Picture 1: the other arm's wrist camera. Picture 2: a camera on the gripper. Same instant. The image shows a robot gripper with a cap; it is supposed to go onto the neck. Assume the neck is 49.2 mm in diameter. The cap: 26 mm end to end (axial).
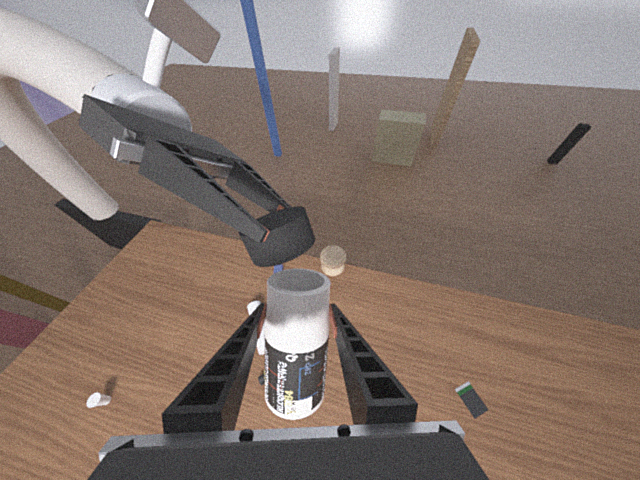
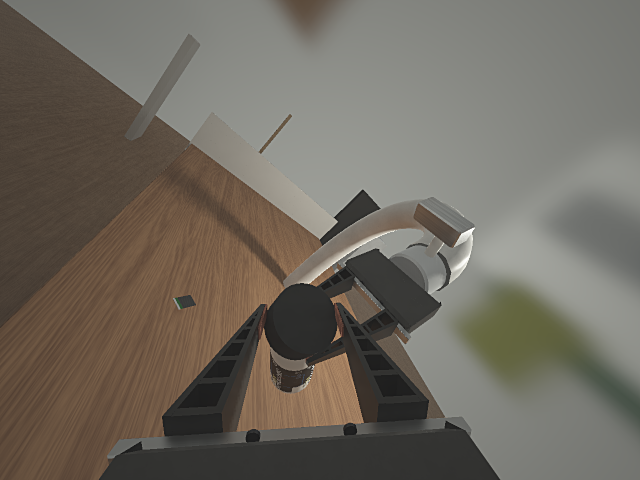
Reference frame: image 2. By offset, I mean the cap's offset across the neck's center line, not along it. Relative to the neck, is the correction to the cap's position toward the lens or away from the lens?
Away from the lens
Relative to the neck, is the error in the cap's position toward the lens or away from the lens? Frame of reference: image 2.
Toward the lens
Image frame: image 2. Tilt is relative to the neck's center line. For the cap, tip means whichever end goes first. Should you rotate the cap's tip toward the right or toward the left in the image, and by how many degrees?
Toward the right, 18°
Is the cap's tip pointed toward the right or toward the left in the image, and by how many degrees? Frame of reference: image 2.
Toward the left, 18°
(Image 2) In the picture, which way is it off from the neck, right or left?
left
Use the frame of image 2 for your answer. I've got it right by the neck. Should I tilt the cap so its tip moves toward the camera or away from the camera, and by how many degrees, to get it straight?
Tip toward the camera, 13°
